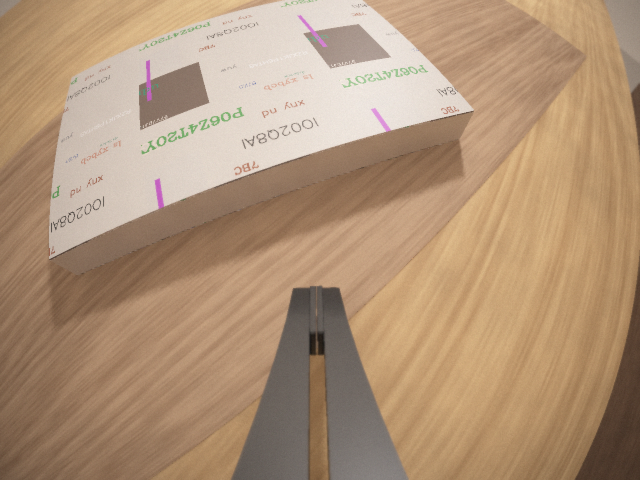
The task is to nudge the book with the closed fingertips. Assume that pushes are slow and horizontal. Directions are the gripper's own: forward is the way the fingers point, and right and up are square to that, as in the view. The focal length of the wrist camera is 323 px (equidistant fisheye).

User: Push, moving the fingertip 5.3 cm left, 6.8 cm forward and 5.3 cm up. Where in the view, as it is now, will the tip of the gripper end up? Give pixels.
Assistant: [202, 115]

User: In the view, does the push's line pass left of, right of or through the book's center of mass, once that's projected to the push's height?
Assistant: Left of it

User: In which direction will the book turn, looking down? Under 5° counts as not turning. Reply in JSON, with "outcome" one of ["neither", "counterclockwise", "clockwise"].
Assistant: {"outcome": "clockwise"}

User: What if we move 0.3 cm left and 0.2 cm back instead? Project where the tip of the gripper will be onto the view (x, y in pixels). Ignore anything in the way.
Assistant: [305, 301]

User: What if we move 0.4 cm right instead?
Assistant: [327, 296]

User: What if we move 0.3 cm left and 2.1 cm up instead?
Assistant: [306, 243]

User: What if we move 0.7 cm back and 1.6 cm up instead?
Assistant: [315, 268]
